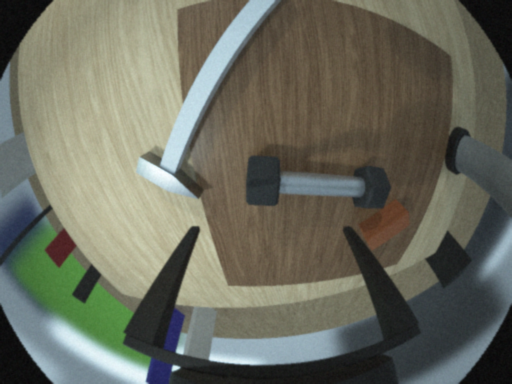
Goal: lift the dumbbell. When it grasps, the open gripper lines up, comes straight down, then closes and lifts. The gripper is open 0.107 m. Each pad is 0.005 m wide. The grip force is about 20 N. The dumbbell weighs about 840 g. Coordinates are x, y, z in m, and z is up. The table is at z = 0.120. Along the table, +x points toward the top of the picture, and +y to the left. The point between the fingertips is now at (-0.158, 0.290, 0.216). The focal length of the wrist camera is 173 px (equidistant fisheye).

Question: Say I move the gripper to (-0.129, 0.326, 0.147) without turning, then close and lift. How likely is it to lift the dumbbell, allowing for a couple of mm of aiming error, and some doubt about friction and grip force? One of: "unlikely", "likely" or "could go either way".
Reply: unlikely

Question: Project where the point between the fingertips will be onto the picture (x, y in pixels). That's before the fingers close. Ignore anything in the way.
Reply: (233, 158)

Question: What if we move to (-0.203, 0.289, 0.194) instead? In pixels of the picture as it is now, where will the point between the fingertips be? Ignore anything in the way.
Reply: (270, 250)

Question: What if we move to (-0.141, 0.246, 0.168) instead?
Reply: (318, 180)
